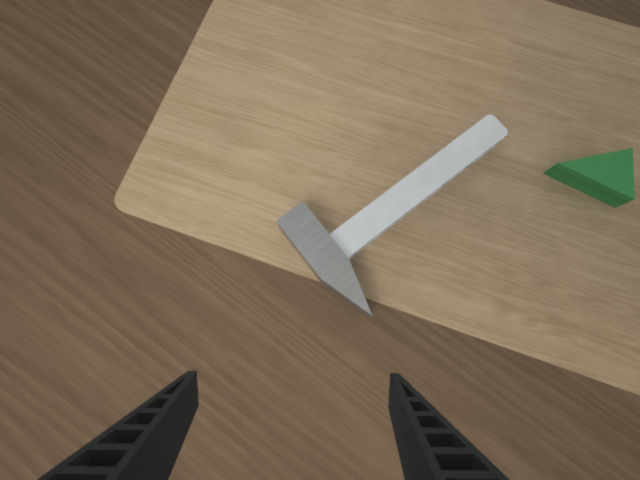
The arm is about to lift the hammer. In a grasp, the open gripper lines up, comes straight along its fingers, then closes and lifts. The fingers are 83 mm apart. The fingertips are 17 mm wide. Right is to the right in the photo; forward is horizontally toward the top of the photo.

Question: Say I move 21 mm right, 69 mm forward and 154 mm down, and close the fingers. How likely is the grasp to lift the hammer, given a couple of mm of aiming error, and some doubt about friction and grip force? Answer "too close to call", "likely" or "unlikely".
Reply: too close to call

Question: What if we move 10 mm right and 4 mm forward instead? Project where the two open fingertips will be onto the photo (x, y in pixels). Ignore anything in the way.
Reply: (220, 378) and (410, 380)

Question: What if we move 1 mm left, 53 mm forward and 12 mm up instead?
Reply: (196, 264) and (387, 266)

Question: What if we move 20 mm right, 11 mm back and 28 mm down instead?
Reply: (253, 403) and (419, 405)

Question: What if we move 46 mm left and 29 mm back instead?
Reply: (82, 462) and (282, 464)
